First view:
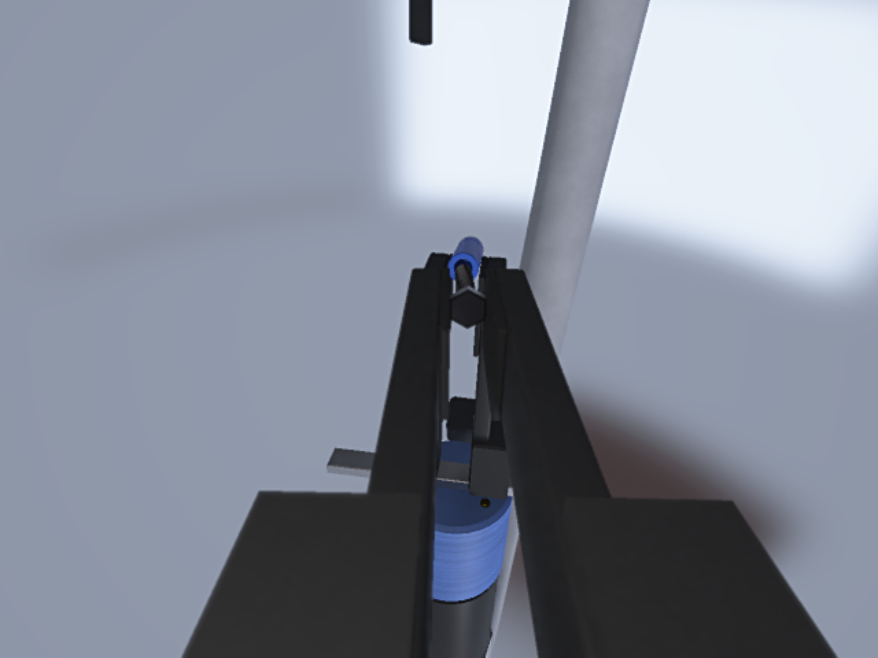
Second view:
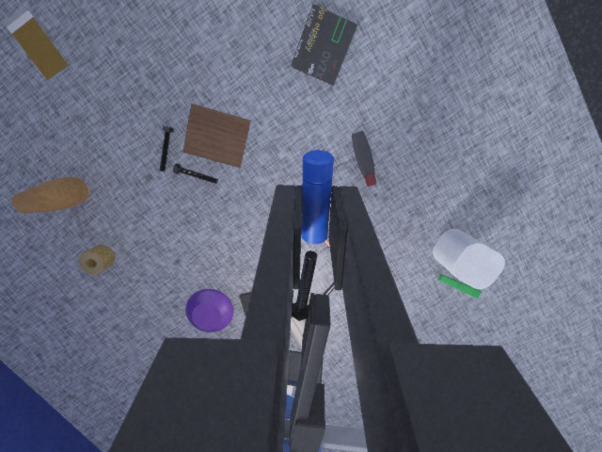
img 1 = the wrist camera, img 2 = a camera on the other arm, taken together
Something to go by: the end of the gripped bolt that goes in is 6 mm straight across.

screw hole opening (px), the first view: [463, 268]
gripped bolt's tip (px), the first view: [463, 272]
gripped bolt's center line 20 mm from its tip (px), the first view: [465, 287]
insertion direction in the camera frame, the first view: [0.14, -0.35, 0.93]
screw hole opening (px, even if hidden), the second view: [314, 236]
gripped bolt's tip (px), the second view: [311, 254]
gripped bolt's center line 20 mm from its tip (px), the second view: [305, 284]
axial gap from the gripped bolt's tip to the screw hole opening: 11.5 mm
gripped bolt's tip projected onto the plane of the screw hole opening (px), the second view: [312, 234]
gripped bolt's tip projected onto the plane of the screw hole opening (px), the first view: [466, 265]
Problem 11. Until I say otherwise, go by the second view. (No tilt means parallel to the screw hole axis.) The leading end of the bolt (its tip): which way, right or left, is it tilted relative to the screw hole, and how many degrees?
Right, 6°
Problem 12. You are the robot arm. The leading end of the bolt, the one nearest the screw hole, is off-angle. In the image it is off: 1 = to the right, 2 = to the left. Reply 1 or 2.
1
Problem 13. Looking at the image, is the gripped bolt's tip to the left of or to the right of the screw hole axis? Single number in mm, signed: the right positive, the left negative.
-1.0
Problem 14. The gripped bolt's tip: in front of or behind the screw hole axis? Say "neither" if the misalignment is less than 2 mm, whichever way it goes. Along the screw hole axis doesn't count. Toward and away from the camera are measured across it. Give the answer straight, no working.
neither
